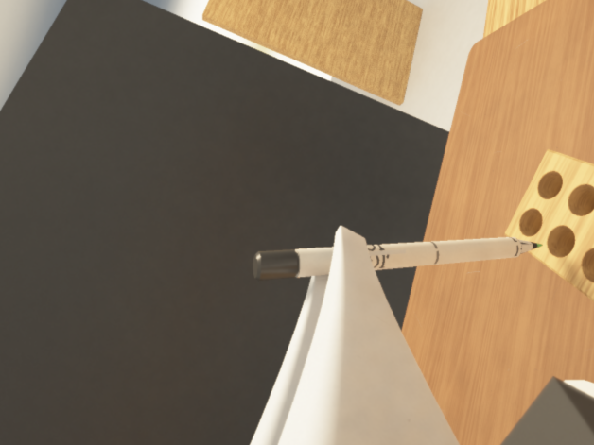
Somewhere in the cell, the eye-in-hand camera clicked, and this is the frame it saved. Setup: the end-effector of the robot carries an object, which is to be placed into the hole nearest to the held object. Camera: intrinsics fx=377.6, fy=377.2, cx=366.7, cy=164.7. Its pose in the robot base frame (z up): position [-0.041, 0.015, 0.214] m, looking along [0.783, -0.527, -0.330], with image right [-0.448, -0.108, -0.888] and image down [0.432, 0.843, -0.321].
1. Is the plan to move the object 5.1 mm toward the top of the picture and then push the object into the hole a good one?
Not yet. Tilt the object's tail end 15° toward the top of the picture and 8° to the far side, pivoting on its leading end. Then make that move, and slide it straight in.
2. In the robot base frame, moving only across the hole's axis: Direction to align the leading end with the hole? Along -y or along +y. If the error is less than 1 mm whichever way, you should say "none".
-y
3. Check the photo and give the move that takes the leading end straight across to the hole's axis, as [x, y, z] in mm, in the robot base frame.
[-3.7, -3.7, 0.0]
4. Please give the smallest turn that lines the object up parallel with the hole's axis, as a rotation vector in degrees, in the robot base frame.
[17, -1, 0]
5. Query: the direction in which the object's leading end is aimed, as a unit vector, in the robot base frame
[-0.02, -0.30, -0.95]
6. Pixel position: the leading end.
[542, 245]
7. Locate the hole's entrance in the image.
[560, 241]
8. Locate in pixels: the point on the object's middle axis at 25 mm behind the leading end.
[507, 247]
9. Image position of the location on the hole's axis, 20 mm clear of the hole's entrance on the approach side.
[532, 231]
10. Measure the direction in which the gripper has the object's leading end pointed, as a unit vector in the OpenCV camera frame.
[0.89, 0.05, 0.45]
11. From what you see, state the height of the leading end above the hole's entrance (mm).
10.0 mm
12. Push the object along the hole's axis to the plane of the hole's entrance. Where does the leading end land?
[555, 249]
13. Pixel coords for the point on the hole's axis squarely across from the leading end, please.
[546, 236]
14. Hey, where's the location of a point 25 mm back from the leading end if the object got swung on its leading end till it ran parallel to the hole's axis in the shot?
[505, 232]
